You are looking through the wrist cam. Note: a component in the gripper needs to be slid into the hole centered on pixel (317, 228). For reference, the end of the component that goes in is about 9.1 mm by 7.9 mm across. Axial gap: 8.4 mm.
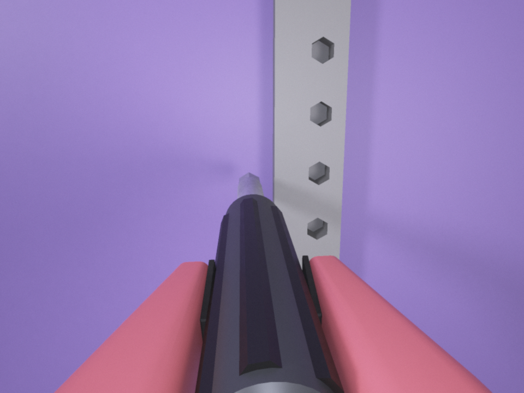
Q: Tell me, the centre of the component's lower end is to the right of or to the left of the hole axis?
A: left

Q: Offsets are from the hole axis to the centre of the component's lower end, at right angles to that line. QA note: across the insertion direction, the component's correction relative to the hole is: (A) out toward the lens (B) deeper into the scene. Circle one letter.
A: B

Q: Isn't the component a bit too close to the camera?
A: Yes

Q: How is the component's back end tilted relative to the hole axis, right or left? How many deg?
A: 1.2° right

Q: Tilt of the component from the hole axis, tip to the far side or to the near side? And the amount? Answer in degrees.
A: 1.2° to the near side

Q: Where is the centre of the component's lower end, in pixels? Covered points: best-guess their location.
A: [249, 183]

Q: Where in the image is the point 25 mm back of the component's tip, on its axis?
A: [250, 199]

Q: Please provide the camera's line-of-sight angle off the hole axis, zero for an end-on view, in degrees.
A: 20.5

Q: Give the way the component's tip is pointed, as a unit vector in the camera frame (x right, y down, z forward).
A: [-0.05, -0.25, 0.97]

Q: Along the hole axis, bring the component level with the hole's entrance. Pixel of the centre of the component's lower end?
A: [249, 179]
